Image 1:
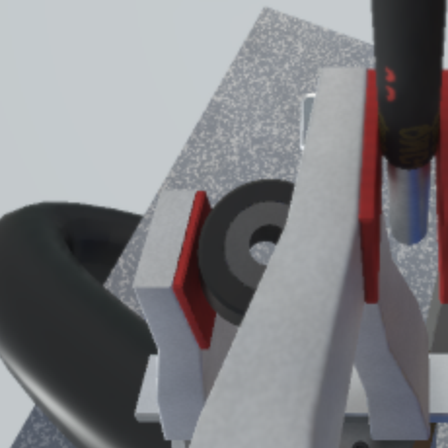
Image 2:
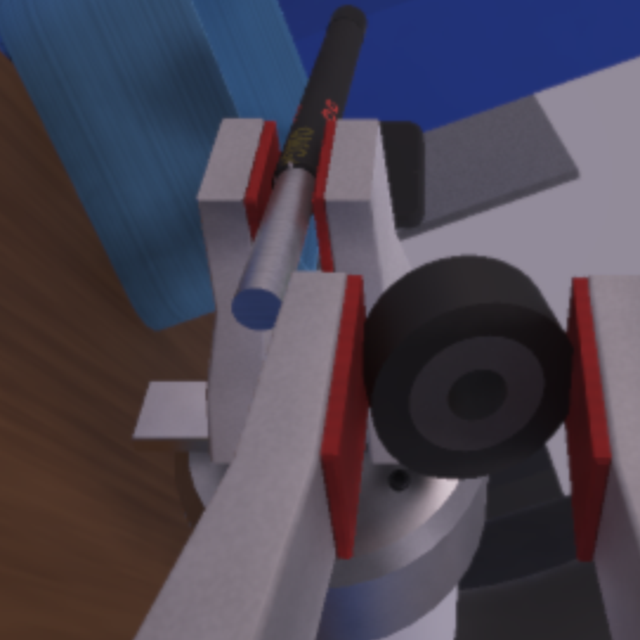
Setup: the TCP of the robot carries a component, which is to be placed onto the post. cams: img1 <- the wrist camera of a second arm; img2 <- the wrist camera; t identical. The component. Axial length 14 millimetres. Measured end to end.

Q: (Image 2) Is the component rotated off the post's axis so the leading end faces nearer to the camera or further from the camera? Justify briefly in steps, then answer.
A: Leading end at (455, 338)
10 mm back along its center line: (471, 379)
If it were straight, that would be at (454, 384)
The difference has a component of 6.2 px nearer to the camera
At about 5.59 px/mm, that's 6.2 / 5.59 = 1.1 mm
Its rear end leans asin(1.1 / 10) = 6° that way, so its leading end points further from the camera
Answer: further
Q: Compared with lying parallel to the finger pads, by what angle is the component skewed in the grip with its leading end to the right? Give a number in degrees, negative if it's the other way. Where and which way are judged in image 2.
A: -14
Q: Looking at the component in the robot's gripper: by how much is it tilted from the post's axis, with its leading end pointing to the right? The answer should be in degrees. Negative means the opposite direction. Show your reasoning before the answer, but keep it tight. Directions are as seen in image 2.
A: Leading end at (455, 338)
10 mm back along its center line: (471, 379)
If it were straight, that would be at (454, 384)
The difference has a component of 15.1 px to the right
At about 7.13 px/mm, that's 15.1 / 7.13 = 2.1 mm
Its rear end leans asin(2.1 / 10) = 12° that way, so its leading end points to the left
Answer: -12
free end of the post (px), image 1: (409, 226)
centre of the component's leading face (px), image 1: (269, 244)
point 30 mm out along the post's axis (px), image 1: (409, 272)
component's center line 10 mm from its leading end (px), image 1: (265, 256)
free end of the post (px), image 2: (258, 309)
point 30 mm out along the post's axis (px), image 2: (209, 461)
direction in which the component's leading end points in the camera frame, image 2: [-0.23, -0.40, 0.89]
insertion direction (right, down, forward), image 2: [0.00, -0.48, 0.88]
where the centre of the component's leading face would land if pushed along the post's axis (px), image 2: (455, 324)
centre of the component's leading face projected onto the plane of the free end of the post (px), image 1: (266, 238)
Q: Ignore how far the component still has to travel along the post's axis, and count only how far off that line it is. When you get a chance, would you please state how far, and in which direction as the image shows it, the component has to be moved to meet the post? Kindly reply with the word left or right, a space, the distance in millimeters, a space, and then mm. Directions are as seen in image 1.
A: right 29.4 mm
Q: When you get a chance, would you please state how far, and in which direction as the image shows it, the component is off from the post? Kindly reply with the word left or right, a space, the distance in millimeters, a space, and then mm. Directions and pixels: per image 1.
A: left 29.4 mm
